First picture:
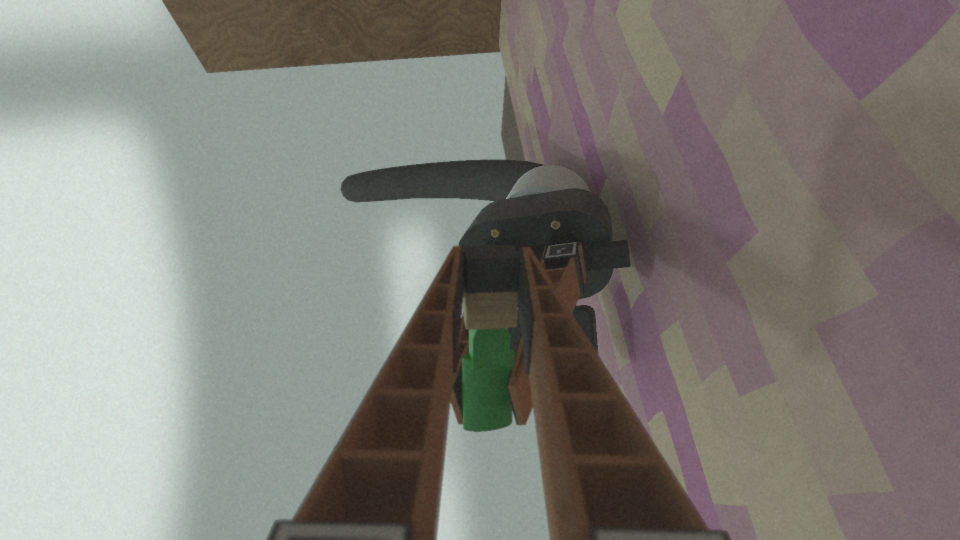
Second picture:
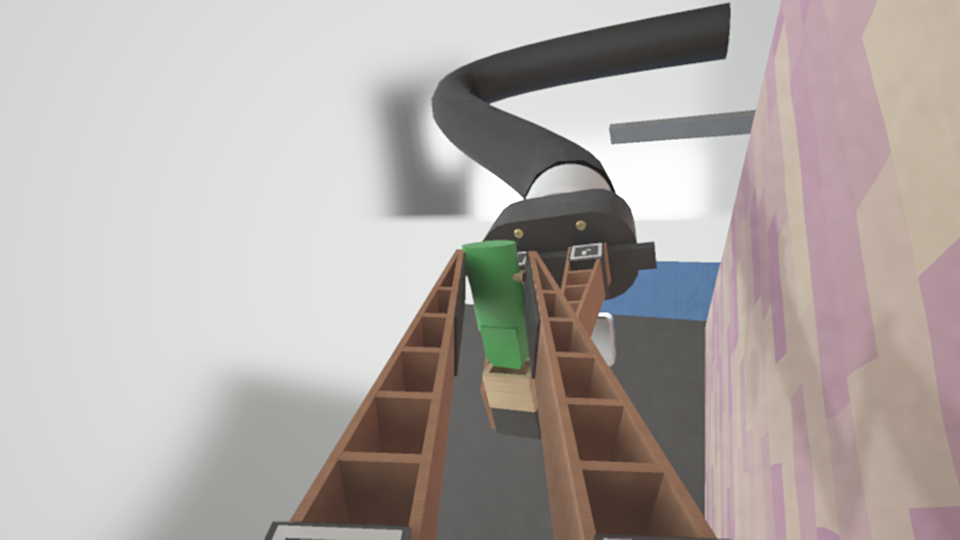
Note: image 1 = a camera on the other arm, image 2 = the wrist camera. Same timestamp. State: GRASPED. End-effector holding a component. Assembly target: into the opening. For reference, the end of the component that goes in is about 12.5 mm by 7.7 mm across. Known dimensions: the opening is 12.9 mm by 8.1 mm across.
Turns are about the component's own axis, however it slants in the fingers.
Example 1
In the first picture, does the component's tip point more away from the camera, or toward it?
toward

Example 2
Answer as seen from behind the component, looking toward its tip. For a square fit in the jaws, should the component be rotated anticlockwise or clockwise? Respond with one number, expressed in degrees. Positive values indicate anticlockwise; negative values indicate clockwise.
+28

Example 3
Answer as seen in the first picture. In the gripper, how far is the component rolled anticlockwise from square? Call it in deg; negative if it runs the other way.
+28
